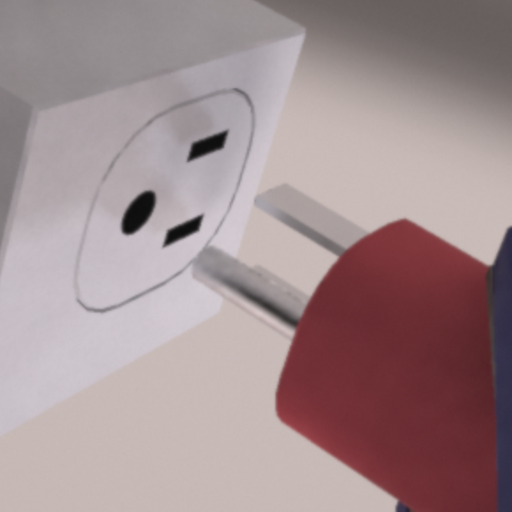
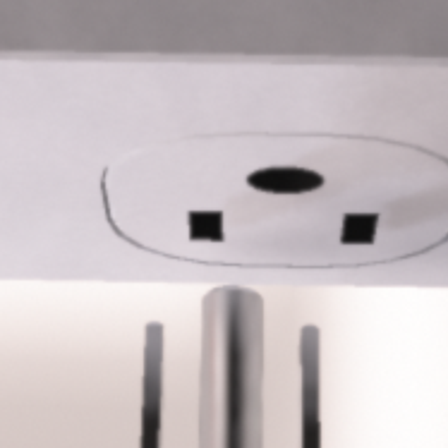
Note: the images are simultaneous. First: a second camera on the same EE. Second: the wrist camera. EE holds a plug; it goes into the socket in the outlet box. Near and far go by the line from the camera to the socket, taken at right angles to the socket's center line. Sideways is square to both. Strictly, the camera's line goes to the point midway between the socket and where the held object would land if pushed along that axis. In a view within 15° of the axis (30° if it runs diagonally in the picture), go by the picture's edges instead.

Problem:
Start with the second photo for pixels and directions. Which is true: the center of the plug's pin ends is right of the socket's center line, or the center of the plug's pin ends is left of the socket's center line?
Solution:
Left
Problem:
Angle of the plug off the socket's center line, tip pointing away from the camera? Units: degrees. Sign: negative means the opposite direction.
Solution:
0
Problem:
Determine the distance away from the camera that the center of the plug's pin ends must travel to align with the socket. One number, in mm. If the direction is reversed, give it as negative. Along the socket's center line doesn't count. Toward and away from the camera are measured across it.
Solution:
-4.3
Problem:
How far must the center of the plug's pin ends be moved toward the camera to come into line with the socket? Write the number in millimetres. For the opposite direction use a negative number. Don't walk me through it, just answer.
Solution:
4.3
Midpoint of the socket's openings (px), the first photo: (170, 199)
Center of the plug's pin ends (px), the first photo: (230, 246)
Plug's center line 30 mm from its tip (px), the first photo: (428, 369)
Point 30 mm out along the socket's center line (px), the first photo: (367, 321)
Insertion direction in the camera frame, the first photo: [-0.83, -0.44, 0.35]
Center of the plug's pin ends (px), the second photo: (232, 314)
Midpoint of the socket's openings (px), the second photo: (283, 206)
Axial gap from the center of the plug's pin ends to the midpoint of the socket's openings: 7.7 mm
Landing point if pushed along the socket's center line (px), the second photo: (233, 223)
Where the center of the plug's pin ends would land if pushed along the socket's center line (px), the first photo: (184, 217)
